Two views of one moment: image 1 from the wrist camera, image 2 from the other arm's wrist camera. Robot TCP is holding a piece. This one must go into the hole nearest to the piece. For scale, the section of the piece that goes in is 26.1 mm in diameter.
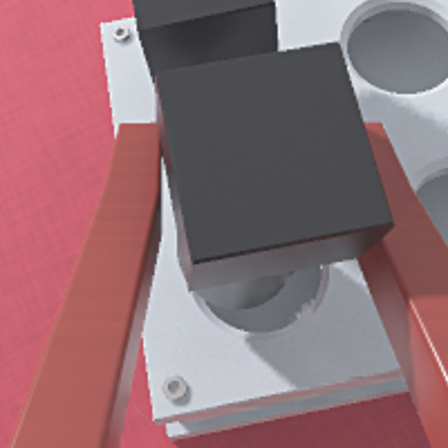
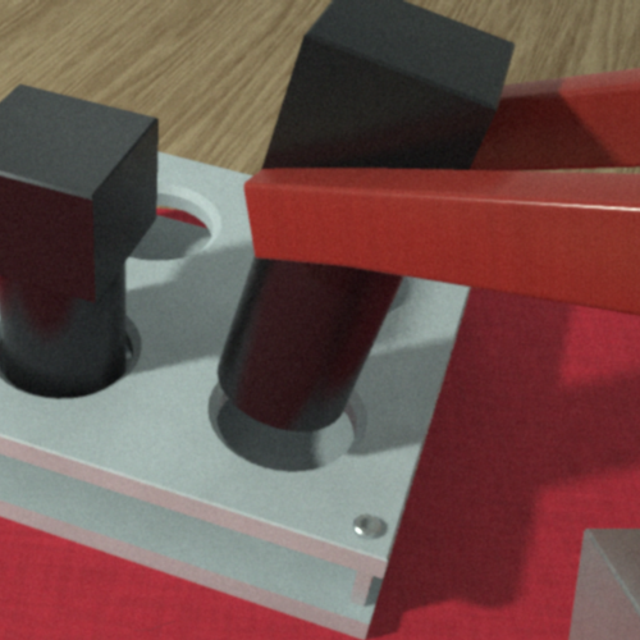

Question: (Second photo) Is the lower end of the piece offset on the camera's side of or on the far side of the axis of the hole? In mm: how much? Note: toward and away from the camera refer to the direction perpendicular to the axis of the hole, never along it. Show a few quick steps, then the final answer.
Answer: The second photo: lower end at (281, 384), hole at (287, 411)
The first photo: lower end at (235, 248), hole at (257, 265)
Let g be the gap along the axis, d the offset away from the second photo's camera, and s the offset to the right in the second photo
s ≈ -1.9 mm
In the second photo it looks 5.1 mm out along the axis: 0.7 g + 0.71 d = 5.1
In the first photo it looks -4.1 mm across the axis (right is positive): 0.97 d + 0.24 s = -4.1
Solving: g = 11.1 mm, d = -3.8 mm
So: 3.8 mm to the camera's side
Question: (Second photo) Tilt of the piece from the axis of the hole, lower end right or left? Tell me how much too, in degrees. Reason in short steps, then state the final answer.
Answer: Lower end at (281, 384)
50 mm back along its center line: (368, 162)
If it were straight, that would be at (313, 163)
The difference has a component of 54.8 px right
At about 6.15 px/mm, that's 54.8 / 6.15 = 8.9 mm
Its rear end leans asin(8.9 / 50) = 10° that way, so its lower end points left
So: 10° left
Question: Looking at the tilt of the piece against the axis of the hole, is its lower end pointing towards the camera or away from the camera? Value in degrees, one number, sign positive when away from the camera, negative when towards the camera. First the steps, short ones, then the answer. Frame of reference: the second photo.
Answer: If it were straight, the piece would be seen about 46° from end-on
It's seen about 52° from end-on
Its rear end leans 52 - 46 = 6° away from the camera, so its lower end points towards the camera
So: -6
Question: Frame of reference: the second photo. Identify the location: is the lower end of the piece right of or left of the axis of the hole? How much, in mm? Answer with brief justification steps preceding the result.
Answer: Lower end at (281, 384), hole at (287, 411)
Gap along the axis ≈ 11.1 mm
Pushed straight in, it lands at (276, 423)
Its miss has a component of 9.6 px left
Scale that way ≈ 4.92 px/mm
Offset = 9.6 / 4.92 = 2.0 mm
So: 2.0 mm left
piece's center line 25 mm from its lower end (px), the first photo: (244, 221)
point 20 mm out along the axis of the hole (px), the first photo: (252, 234)
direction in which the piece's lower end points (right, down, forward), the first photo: [-0.02, 0.45, 0.89]
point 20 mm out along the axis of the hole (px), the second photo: (298, 339)
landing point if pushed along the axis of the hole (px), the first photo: (239, 264)
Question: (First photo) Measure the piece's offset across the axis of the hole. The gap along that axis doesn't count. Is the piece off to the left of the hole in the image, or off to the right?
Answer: It's off to the left.
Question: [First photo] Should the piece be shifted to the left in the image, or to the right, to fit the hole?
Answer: It should be shifted to the right.
